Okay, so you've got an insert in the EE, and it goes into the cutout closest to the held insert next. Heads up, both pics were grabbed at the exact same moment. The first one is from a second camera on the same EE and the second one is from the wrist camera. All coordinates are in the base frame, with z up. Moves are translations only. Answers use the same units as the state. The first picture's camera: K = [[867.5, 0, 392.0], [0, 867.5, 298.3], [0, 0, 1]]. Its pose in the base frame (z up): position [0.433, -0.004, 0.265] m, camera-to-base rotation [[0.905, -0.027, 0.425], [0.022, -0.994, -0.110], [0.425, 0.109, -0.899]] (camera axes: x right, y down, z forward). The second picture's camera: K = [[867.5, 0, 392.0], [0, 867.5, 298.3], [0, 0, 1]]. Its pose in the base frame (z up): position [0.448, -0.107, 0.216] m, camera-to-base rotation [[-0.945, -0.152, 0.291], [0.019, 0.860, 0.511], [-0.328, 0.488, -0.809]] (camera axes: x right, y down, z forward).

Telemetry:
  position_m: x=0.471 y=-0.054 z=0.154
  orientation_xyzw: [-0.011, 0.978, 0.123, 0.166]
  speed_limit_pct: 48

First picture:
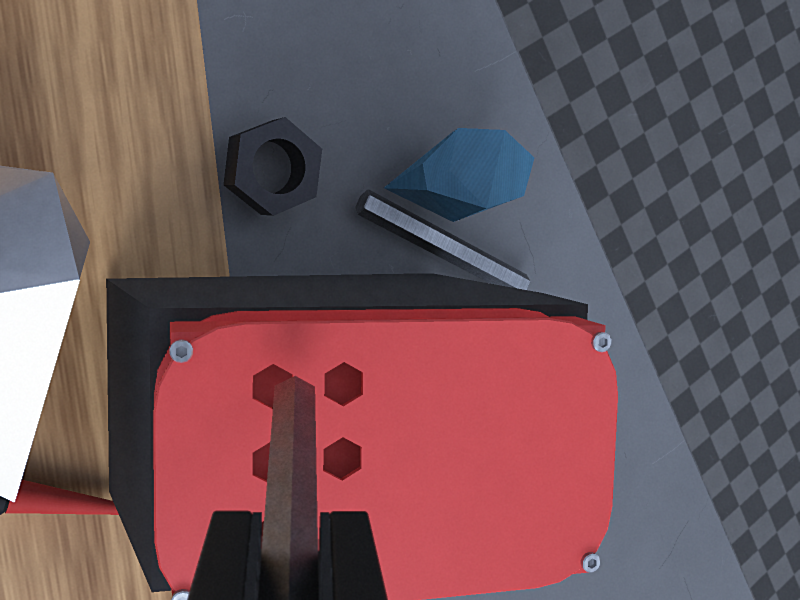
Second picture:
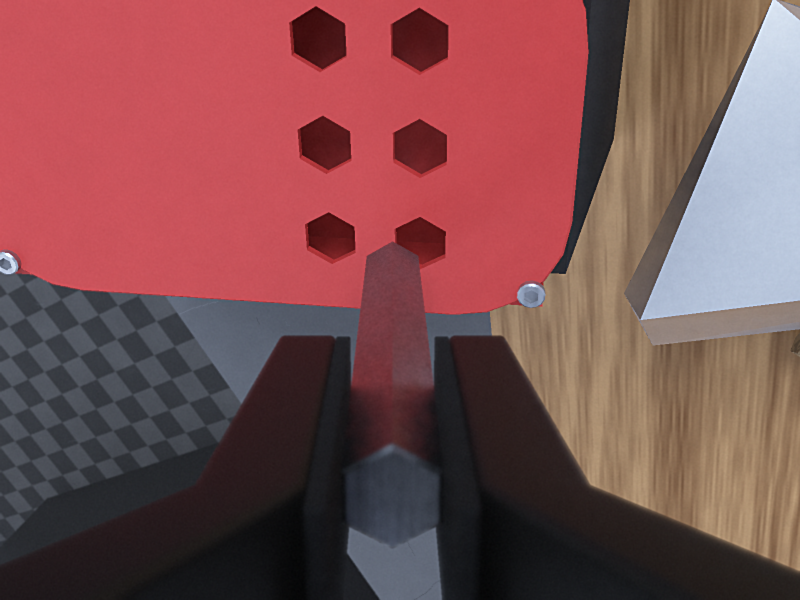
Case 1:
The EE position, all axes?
x=0.471 y=-0.054 z=0.154
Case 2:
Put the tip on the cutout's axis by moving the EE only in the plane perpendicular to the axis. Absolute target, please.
x=0.468 y=-0.054 z=0.153
